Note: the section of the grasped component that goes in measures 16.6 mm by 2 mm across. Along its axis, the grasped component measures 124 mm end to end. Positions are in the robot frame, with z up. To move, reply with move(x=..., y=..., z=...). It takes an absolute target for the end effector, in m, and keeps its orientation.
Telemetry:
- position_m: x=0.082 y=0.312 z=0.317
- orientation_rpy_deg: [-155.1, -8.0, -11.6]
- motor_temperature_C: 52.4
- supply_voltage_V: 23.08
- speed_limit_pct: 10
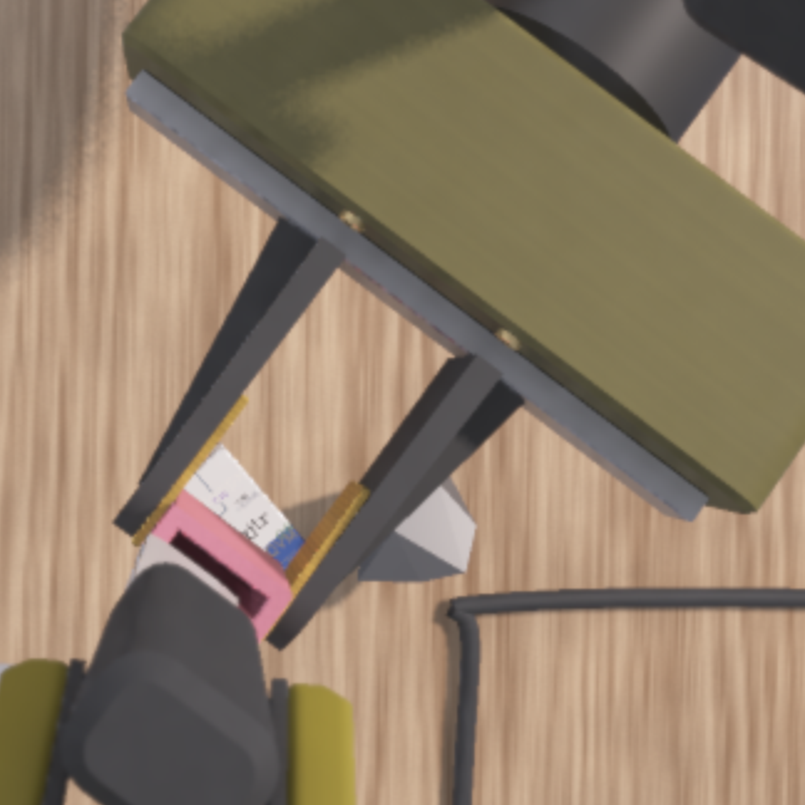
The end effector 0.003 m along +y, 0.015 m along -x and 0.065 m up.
move(x=0.067, y=0.315, z=0.382)
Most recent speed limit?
10%
